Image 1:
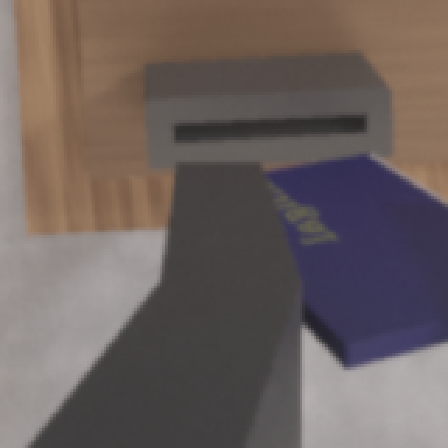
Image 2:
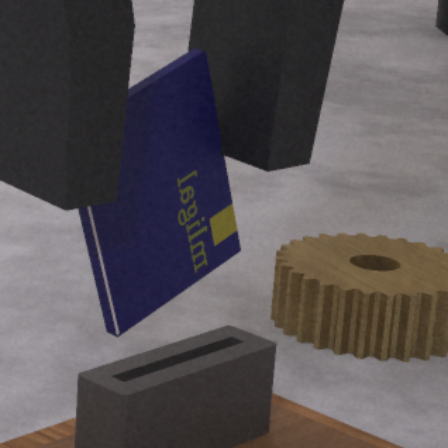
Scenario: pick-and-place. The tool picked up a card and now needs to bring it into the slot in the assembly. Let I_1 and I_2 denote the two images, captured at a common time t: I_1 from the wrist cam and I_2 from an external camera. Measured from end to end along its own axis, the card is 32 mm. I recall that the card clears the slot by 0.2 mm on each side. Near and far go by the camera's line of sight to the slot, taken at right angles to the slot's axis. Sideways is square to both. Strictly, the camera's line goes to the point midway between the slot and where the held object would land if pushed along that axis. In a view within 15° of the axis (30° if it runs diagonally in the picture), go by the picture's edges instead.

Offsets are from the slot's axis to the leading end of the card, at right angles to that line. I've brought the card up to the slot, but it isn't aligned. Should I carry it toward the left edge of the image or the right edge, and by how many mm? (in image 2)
The right edge, 1.2 mm

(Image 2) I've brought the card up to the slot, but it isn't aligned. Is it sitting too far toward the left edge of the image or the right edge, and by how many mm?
The left edge, 1.2 mm

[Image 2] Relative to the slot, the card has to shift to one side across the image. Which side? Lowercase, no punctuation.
right

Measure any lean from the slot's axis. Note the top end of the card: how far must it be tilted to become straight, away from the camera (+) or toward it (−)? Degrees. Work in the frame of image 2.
16°

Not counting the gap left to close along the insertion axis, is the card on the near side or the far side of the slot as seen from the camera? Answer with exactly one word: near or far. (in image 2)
far

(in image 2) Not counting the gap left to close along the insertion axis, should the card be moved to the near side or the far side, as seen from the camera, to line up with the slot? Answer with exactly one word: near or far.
near

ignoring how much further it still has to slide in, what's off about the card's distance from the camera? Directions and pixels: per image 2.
it's too far

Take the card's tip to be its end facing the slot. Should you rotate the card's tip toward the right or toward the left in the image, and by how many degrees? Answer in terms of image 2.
Toward the left, 12°

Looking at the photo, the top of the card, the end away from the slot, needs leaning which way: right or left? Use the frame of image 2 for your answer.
right

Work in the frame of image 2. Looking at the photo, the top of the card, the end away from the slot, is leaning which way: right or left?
left

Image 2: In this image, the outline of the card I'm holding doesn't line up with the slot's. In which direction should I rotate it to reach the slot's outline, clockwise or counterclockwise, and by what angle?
Counterclockwise, 3°.

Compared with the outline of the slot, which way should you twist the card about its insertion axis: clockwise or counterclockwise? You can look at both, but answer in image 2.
Twist it counterclockwise.
